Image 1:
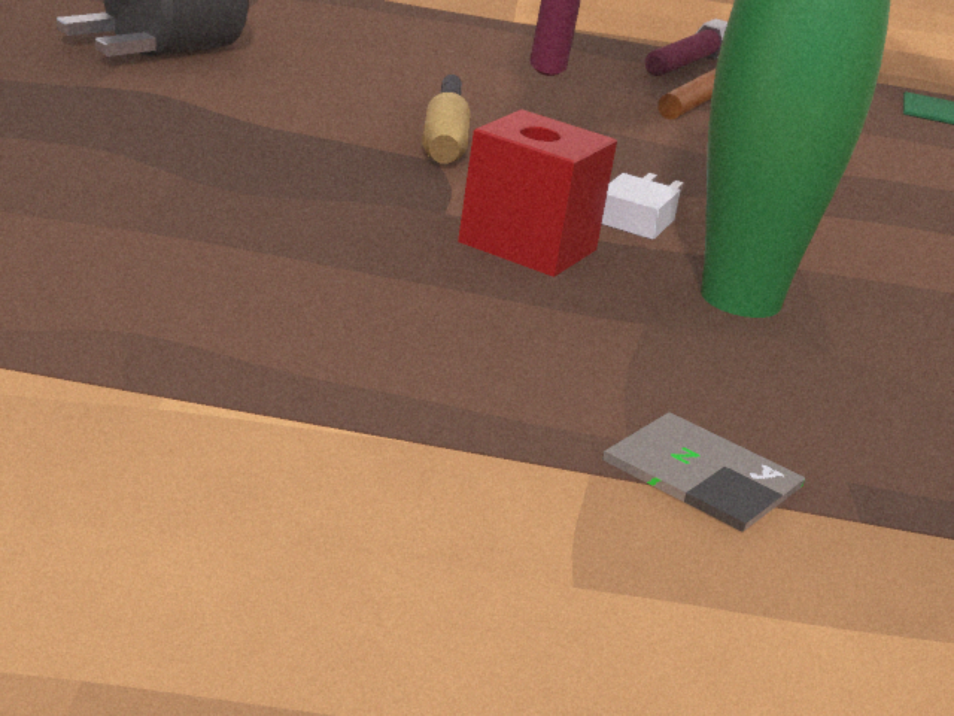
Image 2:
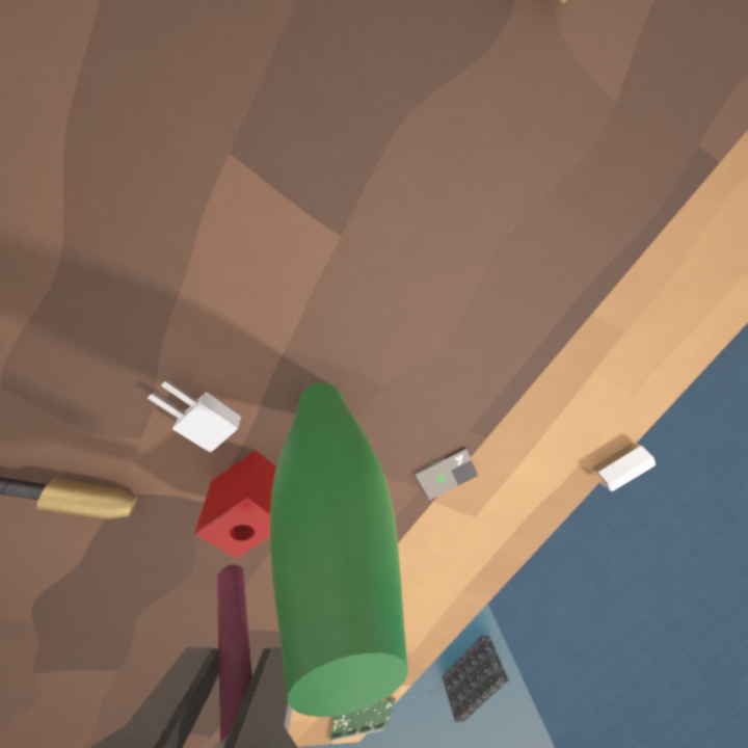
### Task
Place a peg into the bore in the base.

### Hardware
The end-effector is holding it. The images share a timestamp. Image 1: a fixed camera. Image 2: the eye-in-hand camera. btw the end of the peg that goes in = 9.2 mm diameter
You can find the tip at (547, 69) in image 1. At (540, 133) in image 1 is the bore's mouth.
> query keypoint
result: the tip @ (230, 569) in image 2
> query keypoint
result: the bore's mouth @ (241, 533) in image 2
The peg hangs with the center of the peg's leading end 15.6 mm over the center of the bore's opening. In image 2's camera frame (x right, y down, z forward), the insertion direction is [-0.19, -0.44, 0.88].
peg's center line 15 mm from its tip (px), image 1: (558, 13)
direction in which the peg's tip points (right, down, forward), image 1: [-0.14, 0.75, 0.64]
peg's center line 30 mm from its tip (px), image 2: (234, 662)
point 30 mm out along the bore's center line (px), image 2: (228, 609)
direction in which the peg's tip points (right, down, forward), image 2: [-0.39, -0.49, 0.78]
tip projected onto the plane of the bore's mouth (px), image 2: (237, 533)
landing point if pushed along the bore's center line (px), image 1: (537, 131)
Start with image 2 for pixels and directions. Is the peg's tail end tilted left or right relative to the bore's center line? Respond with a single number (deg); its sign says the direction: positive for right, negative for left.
12.7
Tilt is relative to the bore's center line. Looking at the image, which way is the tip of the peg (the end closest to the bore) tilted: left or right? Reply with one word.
left
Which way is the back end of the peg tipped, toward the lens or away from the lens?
Away from the lens
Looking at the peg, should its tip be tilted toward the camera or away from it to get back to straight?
away
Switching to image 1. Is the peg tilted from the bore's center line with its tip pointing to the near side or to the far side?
far side
